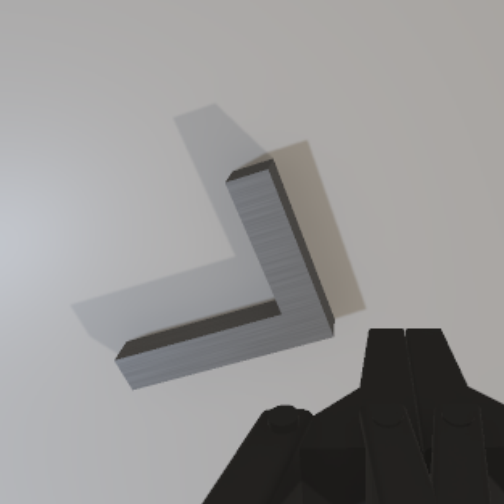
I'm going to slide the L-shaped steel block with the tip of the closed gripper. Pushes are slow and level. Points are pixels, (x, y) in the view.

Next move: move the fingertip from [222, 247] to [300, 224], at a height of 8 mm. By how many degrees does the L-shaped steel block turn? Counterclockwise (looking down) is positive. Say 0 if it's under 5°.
-21
